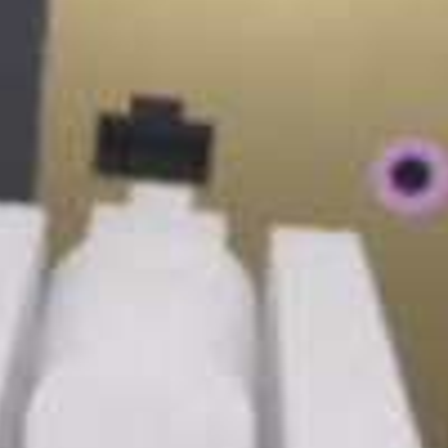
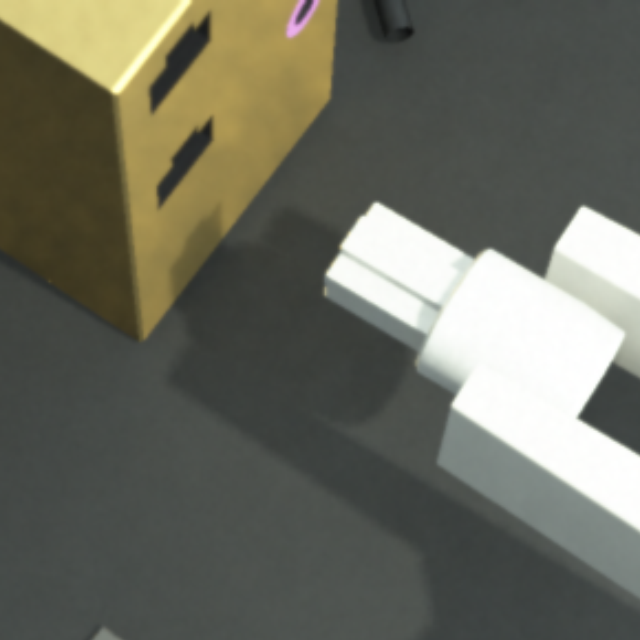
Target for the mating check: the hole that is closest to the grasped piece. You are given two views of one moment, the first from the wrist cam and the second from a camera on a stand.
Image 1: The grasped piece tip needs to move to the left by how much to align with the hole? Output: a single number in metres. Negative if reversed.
0.002

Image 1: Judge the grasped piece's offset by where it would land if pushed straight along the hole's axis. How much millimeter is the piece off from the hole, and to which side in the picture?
2 mm to the right

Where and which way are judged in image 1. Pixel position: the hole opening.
(153, 149)

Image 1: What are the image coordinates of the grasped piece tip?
(157, 242)

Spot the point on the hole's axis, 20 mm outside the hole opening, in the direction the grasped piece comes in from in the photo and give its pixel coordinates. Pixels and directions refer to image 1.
(135, 223)

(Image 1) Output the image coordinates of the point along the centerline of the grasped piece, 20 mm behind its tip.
(148, 342)

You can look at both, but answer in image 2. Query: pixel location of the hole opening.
(185, 162)

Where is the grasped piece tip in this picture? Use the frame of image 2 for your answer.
(348, 248)

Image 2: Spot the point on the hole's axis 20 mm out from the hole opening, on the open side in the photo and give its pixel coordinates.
(314, 246)

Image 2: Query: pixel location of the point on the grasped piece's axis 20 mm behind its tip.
(484, 328)

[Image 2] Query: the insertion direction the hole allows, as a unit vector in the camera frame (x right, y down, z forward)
[-0.81, -0.56, 0.16]

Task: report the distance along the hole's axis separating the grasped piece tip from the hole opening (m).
0.024

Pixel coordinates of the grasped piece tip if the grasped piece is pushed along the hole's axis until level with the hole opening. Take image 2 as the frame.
(196, 149)

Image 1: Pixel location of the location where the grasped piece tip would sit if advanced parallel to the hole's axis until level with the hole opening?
(176, 152)

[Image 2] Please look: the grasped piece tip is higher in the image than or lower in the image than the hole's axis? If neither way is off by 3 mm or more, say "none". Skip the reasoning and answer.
none
